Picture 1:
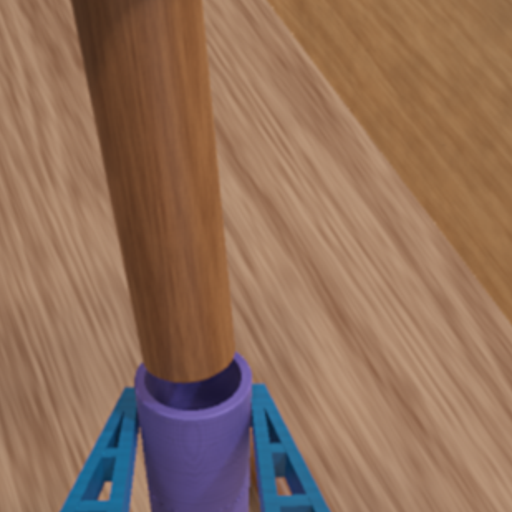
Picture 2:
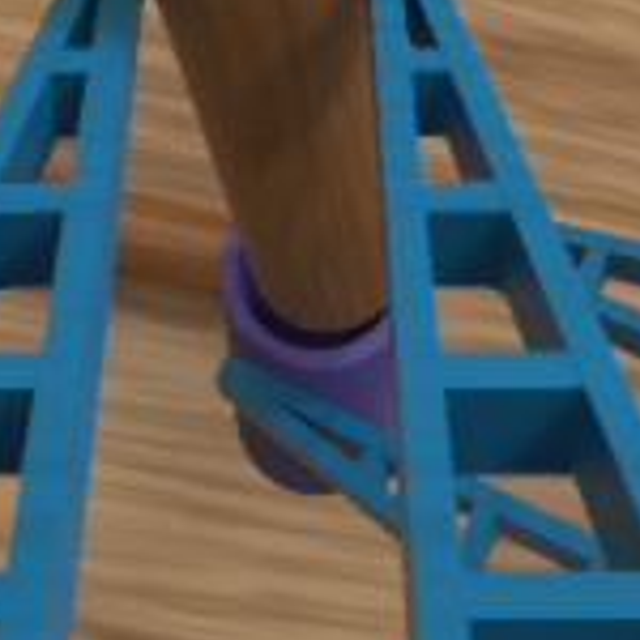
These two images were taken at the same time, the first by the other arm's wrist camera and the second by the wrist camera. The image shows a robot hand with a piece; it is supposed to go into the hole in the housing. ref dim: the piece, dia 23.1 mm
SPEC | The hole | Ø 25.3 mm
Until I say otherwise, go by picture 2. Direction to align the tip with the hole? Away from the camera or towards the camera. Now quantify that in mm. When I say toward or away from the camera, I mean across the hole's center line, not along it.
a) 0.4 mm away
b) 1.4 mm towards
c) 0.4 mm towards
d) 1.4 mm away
d

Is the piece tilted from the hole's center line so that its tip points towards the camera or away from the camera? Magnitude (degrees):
2.2° away

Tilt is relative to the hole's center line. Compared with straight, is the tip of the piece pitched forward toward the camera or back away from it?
The tip is pitched back away from the camera.

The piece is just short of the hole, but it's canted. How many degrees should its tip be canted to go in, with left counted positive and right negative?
+5.4°

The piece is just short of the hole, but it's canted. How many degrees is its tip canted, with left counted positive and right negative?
-5.4°

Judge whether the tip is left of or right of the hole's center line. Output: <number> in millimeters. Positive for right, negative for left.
1.7

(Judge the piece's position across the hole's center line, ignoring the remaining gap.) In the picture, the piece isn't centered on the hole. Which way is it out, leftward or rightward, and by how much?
Rightward, 1.7 mm
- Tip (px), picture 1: [189, 358]
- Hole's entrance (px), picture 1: [193, 376]
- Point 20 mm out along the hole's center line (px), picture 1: [189, 313]
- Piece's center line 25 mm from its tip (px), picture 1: [176, 270]
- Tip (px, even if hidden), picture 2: [328, 258]
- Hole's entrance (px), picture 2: [317, 268]
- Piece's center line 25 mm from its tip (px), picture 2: [313, 195]
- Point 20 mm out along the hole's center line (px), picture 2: [318, 215]
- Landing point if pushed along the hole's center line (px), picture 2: [328, 277]
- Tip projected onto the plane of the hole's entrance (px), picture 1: [190, 381]

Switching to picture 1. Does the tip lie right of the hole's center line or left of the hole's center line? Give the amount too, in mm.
0.6 mm left
